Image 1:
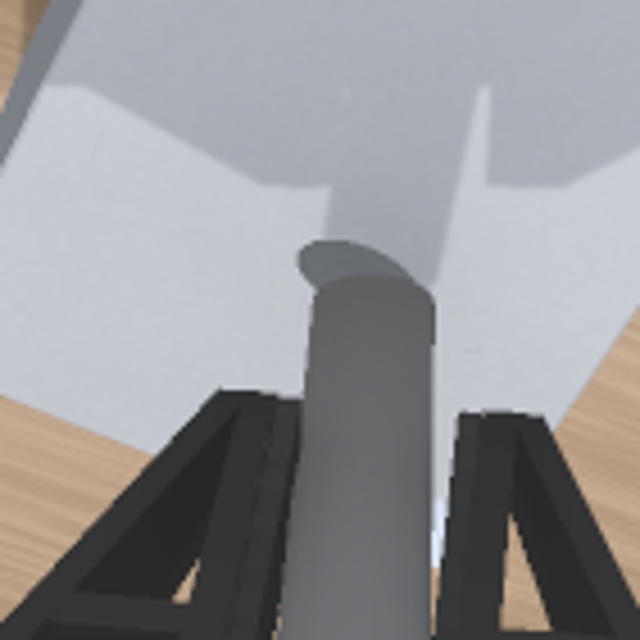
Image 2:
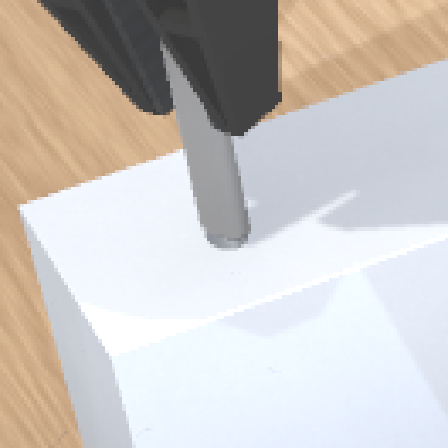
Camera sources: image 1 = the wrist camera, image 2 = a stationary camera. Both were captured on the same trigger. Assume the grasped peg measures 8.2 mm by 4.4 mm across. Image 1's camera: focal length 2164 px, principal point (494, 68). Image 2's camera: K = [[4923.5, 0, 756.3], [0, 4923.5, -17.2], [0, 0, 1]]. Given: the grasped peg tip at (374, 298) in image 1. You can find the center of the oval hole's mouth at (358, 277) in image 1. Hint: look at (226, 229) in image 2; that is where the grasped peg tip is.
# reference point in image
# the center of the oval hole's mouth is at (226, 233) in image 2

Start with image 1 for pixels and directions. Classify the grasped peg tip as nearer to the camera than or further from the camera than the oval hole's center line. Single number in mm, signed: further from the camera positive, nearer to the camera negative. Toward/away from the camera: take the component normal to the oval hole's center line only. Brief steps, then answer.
Image 1: tip at (374, 298), oval hole at (358, 277)
Image 2: tip at (226, 229), oval hole at (226, 233)
Let g be the gap along the axis, d the offset away from image 1's camera, and s the offset to the right in image 1
s ≈ 1.2 mm
In image 1 it looks 1.3 mm out along the axis: 0.56 g + 0.83 d - 0.01 s = 1.3
In image 2 it looks 0.5 mm out along the axis: 0.87 g - 0.27 d - 0.41 s = 0.5
Solving: g = 1.3 mm, d = 0.7 mm
Answer: 0.7
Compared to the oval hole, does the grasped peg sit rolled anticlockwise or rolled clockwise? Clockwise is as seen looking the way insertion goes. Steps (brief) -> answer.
Across its tip, its midline runs from (321, 296) to (426, 299)
Matched to the oval hole, that would run from (326, 277) to (420, 318)
So it's rolled about 25° anticlockwise
Answer: anticlockwise
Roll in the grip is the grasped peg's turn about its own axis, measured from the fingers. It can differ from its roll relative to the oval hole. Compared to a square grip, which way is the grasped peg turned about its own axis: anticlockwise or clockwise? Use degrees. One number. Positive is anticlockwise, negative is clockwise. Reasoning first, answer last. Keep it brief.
Across its tip, its midline runs from (321, 296) to (426, 299)
Square in the fingers, that would run from (321, 296) to (426, 300)
So it's rolled about 0°
Answer: 0
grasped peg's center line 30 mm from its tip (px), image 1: (356, 595)
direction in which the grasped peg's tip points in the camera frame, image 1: [-0.02, -0.45, 0.89]
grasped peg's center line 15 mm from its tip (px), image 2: (203, 124)
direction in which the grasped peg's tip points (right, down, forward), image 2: [0.14, 0.88, 0.45]
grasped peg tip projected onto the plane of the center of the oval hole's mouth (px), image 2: (228, 238)
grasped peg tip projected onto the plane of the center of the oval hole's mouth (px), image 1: (374, 286)
